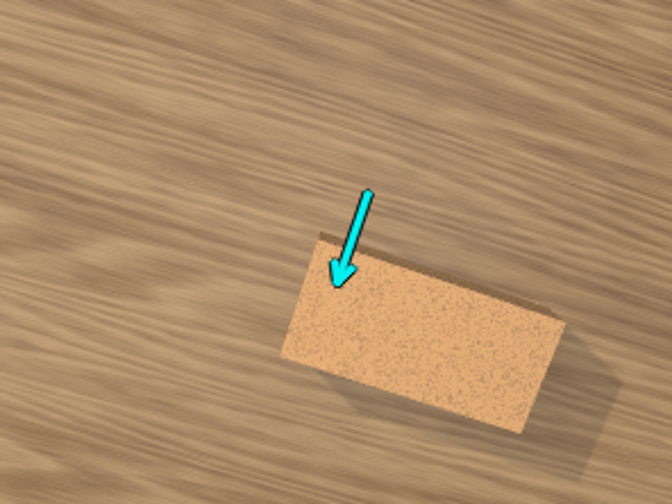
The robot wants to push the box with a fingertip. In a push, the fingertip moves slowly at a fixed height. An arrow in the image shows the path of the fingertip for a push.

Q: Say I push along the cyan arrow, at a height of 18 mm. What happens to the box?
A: It slides, and turns counterclockwise by about 20° (seen from above).
